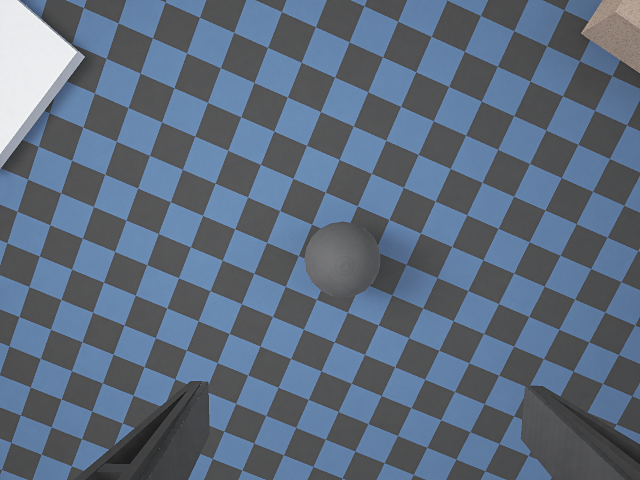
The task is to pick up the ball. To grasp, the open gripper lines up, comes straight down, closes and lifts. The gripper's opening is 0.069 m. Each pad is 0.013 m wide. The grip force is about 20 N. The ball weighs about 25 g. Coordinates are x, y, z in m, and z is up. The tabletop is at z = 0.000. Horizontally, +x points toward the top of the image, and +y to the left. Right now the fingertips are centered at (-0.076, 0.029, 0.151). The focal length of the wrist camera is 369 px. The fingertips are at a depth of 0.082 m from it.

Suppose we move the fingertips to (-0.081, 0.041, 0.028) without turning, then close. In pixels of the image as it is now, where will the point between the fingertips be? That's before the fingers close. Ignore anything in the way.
(318, 292)

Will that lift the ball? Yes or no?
No
